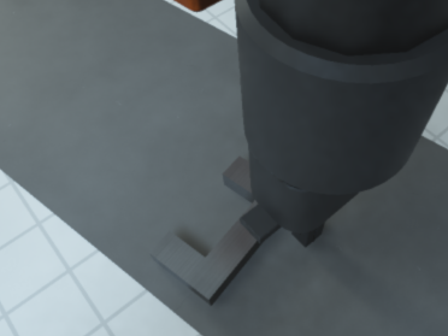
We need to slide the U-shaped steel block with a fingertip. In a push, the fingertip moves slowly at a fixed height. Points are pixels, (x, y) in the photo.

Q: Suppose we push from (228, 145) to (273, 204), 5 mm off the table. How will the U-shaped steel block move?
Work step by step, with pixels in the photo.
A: In the photo, it goes mostly down.
The center of mass is at (232, 230).
The push's line passes right of the center of mass.
Pushing down, right of the center of mass, turns it clockwise.
Answer: It slides, and turns clockwise by about 35° (seen from above).
